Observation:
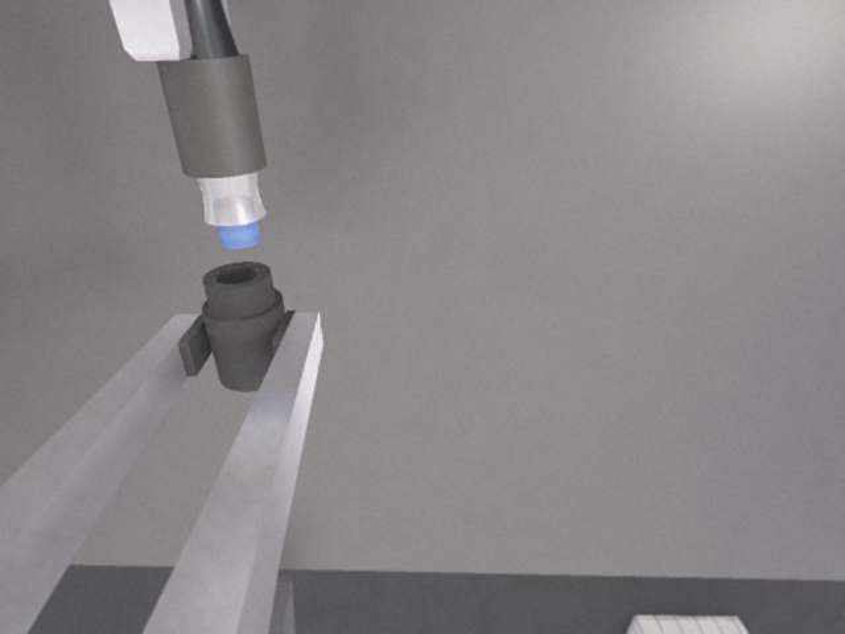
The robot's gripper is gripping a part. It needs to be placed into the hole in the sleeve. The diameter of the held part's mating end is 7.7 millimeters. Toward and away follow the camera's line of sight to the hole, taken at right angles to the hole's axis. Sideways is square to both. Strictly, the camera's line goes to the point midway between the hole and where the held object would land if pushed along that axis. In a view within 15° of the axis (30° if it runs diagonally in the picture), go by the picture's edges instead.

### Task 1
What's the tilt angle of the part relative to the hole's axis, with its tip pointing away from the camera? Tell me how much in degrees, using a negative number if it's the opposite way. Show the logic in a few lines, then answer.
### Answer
If it were straight, the part would be seen about 70° from end-on
It's seen about 70° from end-on
Its tail end leans 70 - 70 = 0°
Answer: 0

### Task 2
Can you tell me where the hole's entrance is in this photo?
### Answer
(237, 274)

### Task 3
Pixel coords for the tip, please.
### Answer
(240, 241)

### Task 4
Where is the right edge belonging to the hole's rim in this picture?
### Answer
(257, 271)

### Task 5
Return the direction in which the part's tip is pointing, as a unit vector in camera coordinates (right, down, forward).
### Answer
[0.02, 0.87, 0.49]

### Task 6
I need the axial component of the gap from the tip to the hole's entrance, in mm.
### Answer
6.9

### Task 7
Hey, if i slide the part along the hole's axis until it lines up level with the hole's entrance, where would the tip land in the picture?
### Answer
(246, 272)

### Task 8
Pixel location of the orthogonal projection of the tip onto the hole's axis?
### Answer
(230, 244)

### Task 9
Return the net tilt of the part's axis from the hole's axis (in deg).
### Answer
0
